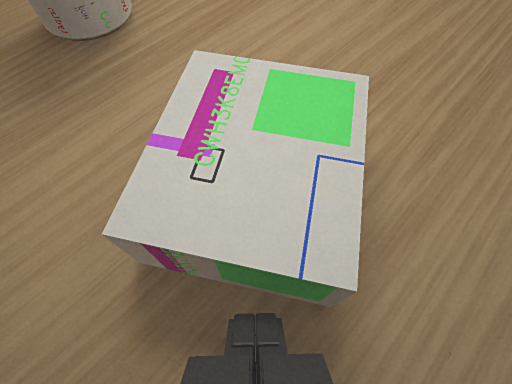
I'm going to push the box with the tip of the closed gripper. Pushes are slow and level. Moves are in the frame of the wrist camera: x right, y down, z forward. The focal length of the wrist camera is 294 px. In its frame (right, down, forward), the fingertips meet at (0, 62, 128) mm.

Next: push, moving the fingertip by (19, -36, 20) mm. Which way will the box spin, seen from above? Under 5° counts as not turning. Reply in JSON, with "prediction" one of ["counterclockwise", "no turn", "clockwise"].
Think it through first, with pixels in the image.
The push goes from (255, 335) to (292, 244).
In the image, it goes mostly up.
The center of mass is at (256, 166). Projected to the push's height, it's at (256, 176).
The push's line passes right of the center of mass.
Pushing up, right of the center of mass, turns it counterclockwise.
Answer: {"prediction": "counterclockwise"}
